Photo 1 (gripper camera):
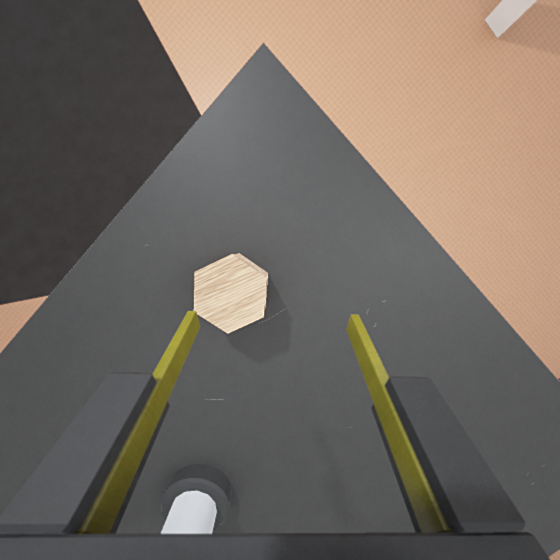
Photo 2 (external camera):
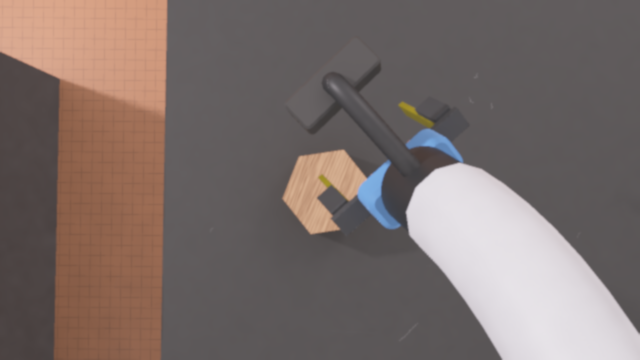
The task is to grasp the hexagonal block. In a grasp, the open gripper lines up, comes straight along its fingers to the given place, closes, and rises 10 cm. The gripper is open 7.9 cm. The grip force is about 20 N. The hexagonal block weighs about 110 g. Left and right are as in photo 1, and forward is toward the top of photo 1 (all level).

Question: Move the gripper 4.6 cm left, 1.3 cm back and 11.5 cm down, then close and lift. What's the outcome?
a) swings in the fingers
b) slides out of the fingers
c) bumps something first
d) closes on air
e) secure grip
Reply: e

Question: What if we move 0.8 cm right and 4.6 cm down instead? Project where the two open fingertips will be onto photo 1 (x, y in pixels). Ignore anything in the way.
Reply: (233, 297) and (337, 300)

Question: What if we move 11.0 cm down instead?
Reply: (238, 284) and (311, 285)

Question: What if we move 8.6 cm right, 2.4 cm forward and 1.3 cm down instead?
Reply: (353, 269) and (486, 273)

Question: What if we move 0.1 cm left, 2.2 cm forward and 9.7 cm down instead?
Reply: (234, 264) and (313, 266)

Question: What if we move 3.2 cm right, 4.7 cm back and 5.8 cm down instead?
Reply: (265, 349) and (357, 350)

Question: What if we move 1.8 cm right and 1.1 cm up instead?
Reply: (227, 326) and (392, 329)

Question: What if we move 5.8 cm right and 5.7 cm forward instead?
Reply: (310, 205) and (468, 211)

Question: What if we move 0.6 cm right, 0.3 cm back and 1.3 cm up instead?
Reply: (200, 334) and (368, 337)
